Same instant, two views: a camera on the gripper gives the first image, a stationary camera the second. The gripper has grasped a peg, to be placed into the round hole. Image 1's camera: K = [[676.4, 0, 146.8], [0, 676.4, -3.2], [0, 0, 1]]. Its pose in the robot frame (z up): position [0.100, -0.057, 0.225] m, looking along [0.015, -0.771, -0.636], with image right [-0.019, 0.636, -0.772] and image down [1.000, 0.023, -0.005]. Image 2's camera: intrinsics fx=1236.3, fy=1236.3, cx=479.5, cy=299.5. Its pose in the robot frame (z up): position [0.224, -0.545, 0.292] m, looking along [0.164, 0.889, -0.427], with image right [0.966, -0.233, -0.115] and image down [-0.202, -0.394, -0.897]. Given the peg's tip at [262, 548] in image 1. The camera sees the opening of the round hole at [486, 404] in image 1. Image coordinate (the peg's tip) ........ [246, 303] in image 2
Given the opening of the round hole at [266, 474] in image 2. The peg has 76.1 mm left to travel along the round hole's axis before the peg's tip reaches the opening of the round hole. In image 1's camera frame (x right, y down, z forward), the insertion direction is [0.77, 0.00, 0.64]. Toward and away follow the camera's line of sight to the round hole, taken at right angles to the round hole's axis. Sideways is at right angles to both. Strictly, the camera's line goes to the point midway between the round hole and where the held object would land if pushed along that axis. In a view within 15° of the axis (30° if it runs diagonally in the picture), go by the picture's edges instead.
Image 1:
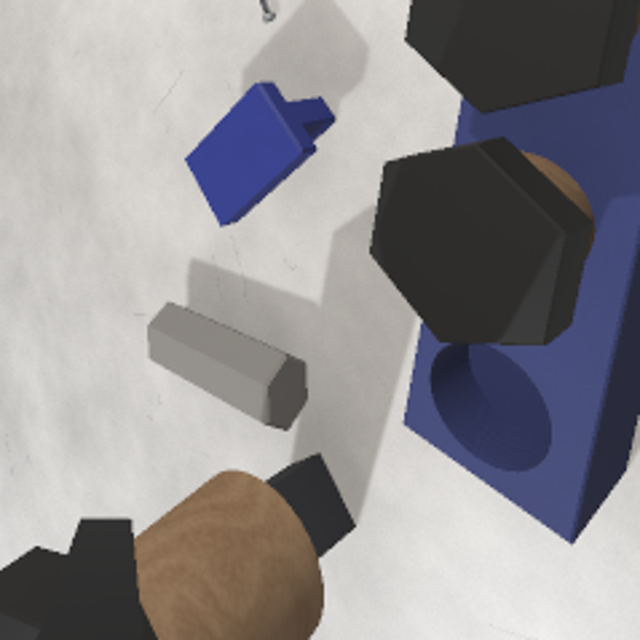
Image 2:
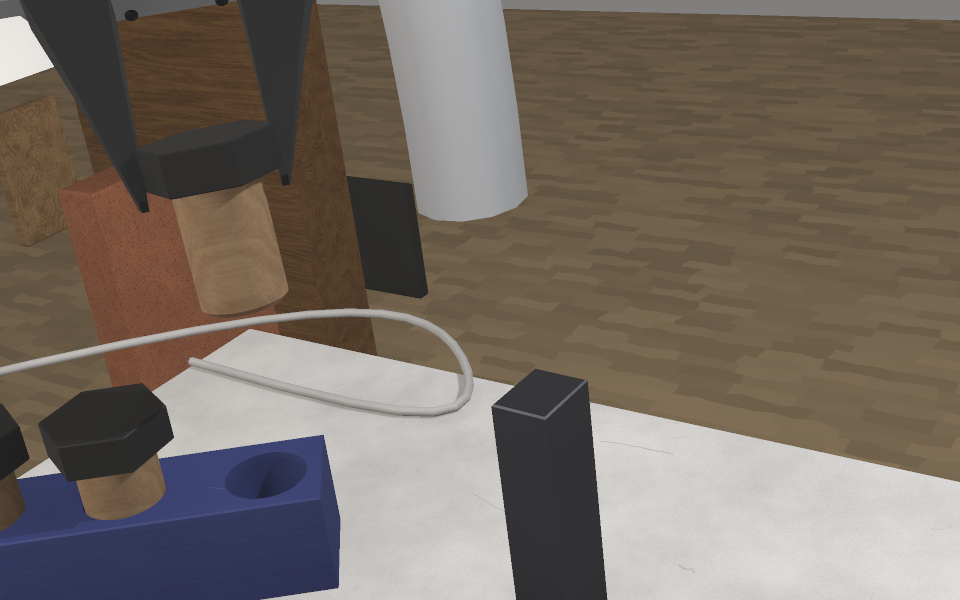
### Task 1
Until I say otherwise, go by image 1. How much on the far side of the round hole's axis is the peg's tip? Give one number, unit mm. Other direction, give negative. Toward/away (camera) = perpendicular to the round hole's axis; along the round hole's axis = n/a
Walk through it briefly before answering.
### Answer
Image 1: leading end at [262, 548], round hole at [486, 404]
Image 2: leading end at [246, 303], round hole at [266, 474]
Let g be the gap along the axis, d the offset away from image 1's camera, and s the offset downward in image 1
s ≈ -5.3 mm
In image 1 it looks 54.7 mm out along the axis: 0.59 g + 0.81 d + 0.02 s = 54.7
In image 2 it looks 58.7 mm out along the axis: 0.85 g - 0.33 d + 0.41 s = 58.7
Solving: g = 76.3 mm, d = 12.1 mm
So: 12.1
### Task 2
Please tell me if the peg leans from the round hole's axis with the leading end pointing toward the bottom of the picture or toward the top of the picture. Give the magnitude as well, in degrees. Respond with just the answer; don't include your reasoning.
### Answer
Up, 5°
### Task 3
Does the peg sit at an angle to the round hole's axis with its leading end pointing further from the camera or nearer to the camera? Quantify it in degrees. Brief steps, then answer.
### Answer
Leading end at [262, 548]
20 mm back along its center line: [201, 607]
If it were straight, that would be at [191, 602]
The difference has a component of 6.2 px nearer to the camera
At about 3.0 px/mm, that's 6.2 / 3.0 = 2.1 mm
Its rear end leans asin(2.1 / 20) = 6° that way, so its leading end points further from the camera
So: Further, 6°
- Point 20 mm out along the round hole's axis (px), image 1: [450, 435]
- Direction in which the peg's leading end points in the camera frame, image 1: [0.68, 0.04, 0.73]
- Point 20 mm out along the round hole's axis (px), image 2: [256, 429]
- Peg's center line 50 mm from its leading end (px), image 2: [210, 163]
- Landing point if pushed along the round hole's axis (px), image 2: [286, 486]
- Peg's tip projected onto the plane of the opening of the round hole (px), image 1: [443, 407]
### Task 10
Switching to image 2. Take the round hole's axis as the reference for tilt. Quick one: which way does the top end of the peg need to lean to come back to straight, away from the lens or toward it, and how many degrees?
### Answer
Toward the lens, 7°
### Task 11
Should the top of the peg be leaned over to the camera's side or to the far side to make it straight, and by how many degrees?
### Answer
To the camera's side, 7 degrees.
